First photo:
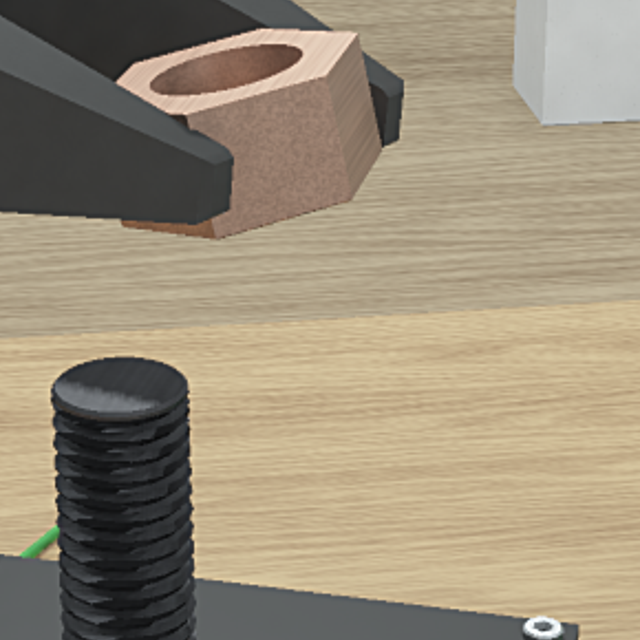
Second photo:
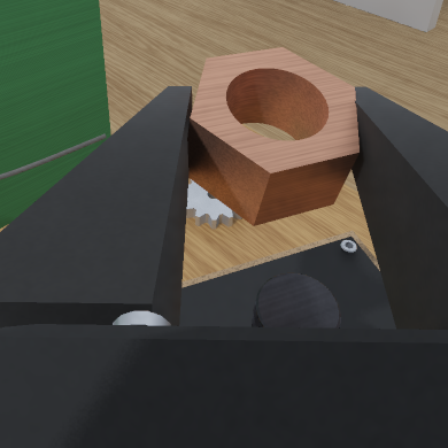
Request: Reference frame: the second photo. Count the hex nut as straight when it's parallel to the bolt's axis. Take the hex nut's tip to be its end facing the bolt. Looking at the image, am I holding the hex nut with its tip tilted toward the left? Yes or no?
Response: Yes
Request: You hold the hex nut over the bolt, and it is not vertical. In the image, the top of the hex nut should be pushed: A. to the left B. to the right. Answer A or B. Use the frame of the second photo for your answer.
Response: A
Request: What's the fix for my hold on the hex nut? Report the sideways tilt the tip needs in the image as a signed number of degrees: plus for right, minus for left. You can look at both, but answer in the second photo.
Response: 7°
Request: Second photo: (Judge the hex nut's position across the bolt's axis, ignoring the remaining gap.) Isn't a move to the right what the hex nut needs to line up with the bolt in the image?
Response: Yes
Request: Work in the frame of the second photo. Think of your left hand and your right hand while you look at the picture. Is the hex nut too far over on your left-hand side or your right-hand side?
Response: It's too far over on the left-hand side.
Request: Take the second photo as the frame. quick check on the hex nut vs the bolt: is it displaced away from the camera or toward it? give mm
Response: away from the camera, 14.0 mm
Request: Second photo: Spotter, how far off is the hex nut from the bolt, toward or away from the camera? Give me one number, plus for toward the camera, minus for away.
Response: -14.0 mm
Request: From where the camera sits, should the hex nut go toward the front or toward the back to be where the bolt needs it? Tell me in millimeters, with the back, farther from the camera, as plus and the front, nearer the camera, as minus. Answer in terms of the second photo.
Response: -14.0 mm
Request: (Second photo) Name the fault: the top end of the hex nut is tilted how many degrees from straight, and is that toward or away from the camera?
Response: 10 degrees toward the camera
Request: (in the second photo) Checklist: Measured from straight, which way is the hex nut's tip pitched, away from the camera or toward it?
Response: The tip is pitched 10° away from the camera.
